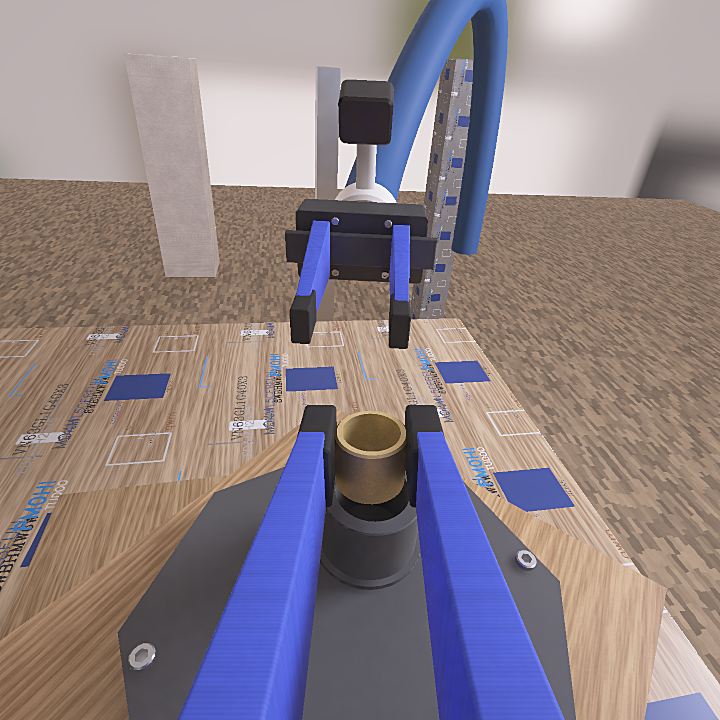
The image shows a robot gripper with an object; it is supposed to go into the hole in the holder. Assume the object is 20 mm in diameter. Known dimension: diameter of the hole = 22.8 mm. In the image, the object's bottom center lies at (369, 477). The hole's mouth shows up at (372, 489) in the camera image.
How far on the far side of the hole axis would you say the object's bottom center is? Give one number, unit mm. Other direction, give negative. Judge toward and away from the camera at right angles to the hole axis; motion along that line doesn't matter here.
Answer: -2.5
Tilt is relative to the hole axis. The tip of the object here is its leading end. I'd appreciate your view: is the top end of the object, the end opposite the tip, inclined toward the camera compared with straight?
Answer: No
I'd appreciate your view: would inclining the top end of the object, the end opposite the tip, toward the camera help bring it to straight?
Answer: Yes
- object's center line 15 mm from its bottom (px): (371, 437)
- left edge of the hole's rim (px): (335, 485)
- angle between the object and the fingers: 83°
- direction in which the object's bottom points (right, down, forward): [-0.03, 0.87, 0.50]
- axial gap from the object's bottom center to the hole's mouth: 8.0 mm
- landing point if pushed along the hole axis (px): (368, 495)
